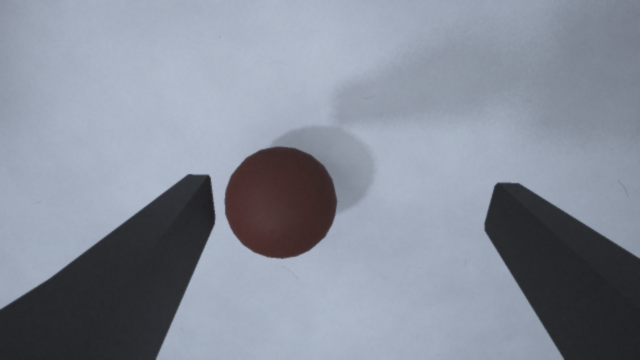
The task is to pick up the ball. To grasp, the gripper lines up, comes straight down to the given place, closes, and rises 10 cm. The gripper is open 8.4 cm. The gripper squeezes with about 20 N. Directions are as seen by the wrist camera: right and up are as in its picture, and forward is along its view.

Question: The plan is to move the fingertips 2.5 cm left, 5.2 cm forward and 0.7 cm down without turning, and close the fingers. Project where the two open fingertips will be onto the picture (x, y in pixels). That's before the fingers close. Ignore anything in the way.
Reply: [192, 207] and [380, 212]

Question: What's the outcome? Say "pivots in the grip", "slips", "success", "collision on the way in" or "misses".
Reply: success

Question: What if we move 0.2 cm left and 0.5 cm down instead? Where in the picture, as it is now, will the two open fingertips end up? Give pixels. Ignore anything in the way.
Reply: [207, 214] and [483, 221]

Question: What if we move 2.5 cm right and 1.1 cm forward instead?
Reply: [297, 196] and [547, 202]
